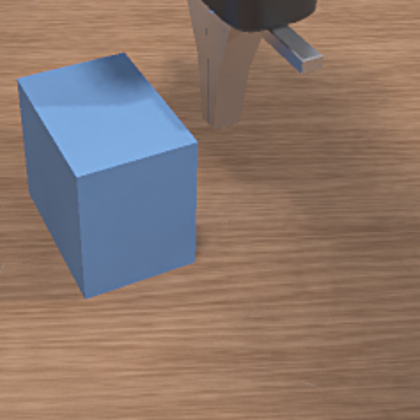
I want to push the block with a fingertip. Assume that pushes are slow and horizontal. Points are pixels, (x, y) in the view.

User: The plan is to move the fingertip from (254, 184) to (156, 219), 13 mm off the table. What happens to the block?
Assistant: It slides, and turns clockwise by about 10° (seen from above).
